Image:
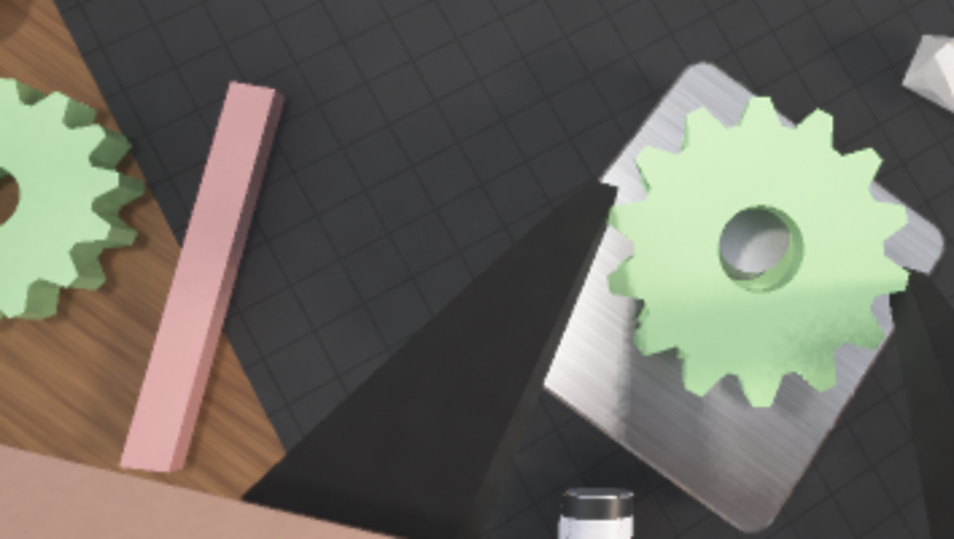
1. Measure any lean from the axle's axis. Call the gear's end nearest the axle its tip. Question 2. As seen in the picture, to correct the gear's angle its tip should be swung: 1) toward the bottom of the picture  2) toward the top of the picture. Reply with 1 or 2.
1
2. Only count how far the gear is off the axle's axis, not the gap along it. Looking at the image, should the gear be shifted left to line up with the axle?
No
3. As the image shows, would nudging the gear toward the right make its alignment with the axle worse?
No
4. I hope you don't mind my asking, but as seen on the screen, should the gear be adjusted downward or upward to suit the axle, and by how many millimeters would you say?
Upward, 3.3 mm
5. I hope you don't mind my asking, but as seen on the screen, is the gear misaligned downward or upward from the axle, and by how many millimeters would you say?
Downward, 3.3 mm
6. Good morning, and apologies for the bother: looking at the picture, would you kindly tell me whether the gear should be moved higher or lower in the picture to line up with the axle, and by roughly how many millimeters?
Higher, by 3.3 mm
